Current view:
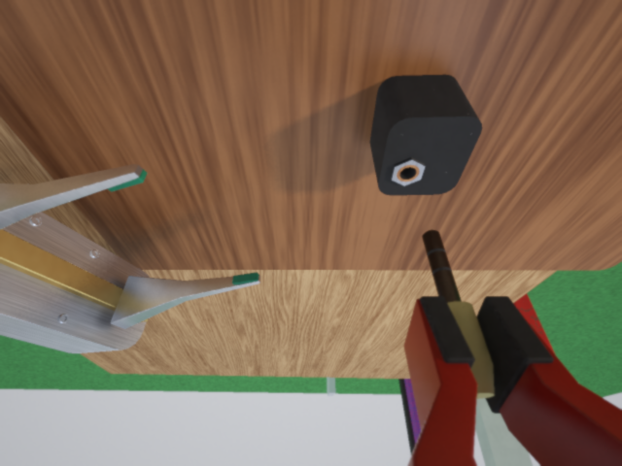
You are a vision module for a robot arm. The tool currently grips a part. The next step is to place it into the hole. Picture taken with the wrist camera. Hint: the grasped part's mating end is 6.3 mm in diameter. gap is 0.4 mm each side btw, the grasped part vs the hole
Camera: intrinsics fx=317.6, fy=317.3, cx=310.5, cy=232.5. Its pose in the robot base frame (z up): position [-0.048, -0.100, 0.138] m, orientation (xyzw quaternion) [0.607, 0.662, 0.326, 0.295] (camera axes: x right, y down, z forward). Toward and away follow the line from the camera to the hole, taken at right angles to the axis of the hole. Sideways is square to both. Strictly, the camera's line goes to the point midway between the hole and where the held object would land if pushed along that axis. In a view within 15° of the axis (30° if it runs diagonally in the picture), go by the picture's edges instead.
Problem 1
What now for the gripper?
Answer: Shift the part 2 mm to the left and 1 mm toward the viewer. Then push it straight in.
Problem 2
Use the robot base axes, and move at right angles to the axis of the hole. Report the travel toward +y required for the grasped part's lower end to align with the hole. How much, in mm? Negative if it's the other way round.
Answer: -2
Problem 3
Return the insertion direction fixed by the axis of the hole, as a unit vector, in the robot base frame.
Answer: [0.00, 0.00, -1.00]
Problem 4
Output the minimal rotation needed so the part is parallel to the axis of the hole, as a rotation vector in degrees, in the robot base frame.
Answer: [0, 0, 0]
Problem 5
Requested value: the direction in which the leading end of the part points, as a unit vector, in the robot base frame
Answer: [0.00, 0.00, -1.00]
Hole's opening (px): [408, 173]
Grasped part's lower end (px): [430, 233]
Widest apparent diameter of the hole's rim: 17 px
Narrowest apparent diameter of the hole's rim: 12 px
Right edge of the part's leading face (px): [436, 231]
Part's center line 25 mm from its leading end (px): [448, 294]
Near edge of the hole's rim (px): [406, 167]
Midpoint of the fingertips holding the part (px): [453, 324]
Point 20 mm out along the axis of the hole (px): [417, 207]
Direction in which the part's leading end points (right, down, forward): [0.00, -0.79, 0.61]
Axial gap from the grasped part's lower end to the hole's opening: 32 mm
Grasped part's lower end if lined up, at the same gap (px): [424, 232]
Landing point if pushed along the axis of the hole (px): [412, 174]
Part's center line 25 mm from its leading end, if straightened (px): [448, 294]
